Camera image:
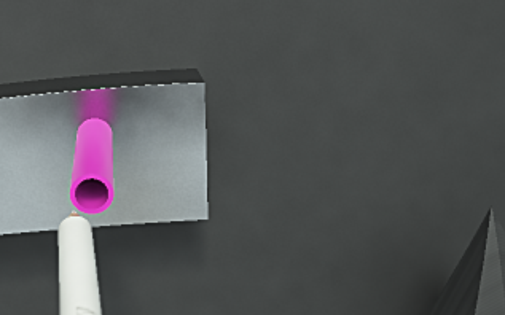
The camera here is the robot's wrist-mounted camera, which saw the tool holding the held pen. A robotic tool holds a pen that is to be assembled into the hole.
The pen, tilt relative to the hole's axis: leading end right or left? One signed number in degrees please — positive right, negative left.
-4
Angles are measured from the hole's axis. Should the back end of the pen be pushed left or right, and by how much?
Left, 4°
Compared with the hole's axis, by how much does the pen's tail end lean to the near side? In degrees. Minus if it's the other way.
0
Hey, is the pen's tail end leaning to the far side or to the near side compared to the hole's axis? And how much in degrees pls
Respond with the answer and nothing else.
0 degrees
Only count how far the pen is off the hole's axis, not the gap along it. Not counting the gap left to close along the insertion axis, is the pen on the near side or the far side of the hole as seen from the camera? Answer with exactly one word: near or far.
far
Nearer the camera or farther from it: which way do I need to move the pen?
Nearer the camera.
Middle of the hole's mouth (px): [91, 194]
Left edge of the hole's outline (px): [74, 192]
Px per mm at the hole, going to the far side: 3.8
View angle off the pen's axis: 25 degrees
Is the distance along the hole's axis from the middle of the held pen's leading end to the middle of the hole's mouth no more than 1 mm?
Yes
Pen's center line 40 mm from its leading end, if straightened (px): [65, 298]
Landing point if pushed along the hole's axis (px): [73, 212]
